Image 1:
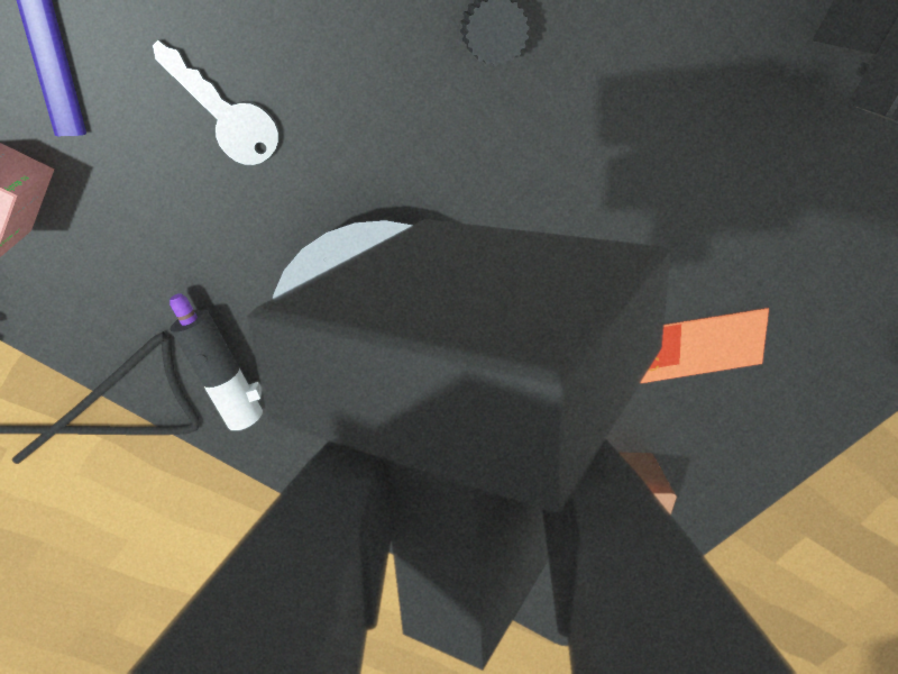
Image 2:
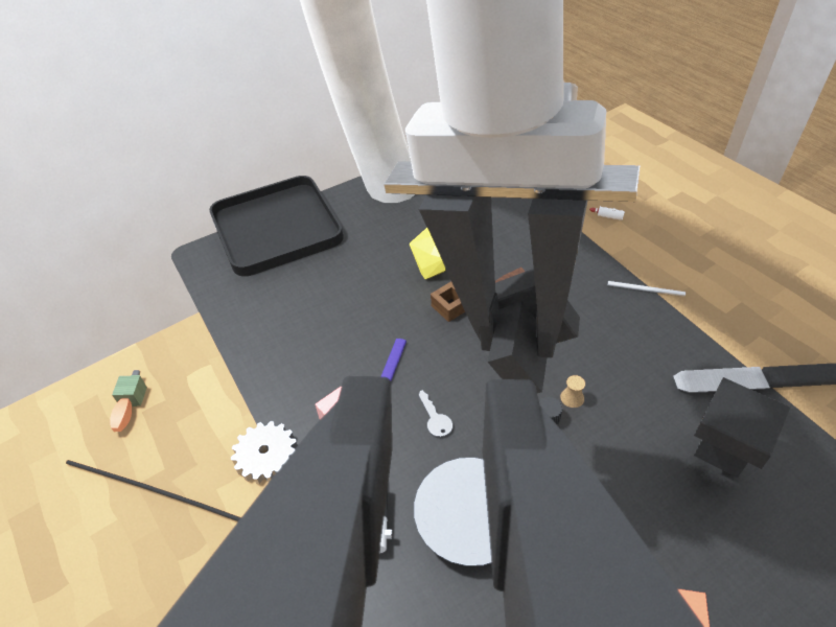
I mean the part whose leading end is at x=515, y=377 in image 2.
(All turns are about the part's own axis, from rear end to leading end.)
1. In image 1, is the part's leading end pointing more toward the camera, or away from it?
away
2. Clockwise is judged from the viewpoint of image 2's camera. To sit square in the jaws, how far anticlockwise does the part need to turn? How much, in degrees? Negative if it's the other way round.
-28
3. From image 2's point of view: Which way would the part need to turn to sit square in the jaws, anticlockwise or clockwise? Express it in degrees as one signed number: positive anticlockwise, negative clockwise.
-28
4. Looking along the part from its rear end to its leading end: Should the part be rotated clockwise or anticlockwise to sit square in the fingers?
anticlockwise
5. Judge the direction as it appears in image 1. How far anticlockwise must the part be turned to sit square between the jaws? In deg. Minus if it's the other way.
28
